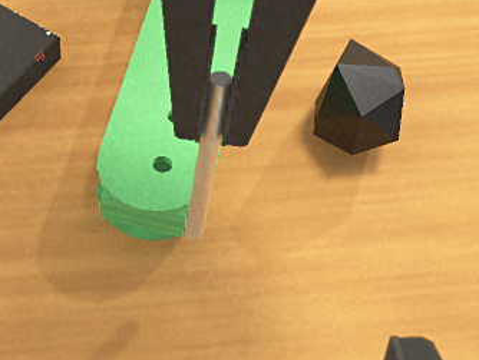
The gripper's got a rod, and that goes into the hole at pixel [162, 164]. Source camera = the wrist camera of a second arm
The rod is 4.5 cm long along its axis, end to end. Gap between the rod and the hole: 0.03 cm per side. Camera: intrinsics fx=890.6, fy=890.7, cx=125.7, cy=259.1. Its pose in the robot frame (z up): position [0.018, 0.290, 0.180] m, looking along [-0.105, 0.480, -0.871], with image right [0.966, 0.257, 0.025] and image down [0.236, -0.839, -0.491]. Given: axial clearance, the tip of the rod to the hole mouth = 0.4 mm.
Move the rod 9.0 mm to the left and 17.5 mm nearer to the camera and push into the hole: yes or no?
No. That move goes the wrong way. Swing the rod's top 7 deg nearer to the camera, pivoting on its leading end. Move the rod 9.0 mm to the left and 17.5 mm further from the camera. Then guide it straight in.
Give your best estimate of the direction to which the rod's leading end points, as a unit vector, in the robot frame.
[0.01, -0.12, -0.99]
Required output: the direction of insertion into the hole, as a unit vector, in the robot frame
[0.00, 0.00, -1.00]
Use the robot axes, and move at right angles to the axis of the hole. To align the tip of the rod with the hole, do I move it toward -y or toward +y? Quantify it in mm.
16.3 mm +y
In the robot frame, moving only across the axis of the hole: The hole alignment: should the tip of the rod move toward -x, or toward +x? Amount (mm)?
11.0 mm -x
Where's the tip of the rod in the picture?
(193, 233)
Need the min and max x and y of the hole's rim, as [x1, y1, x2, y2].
[152, 156, 172, 172]
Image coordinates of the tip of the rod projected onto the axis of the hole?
(162, 163)
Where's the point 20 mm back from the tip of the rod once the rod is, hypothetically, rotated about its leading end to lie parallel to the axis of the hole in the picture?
(202, 181)
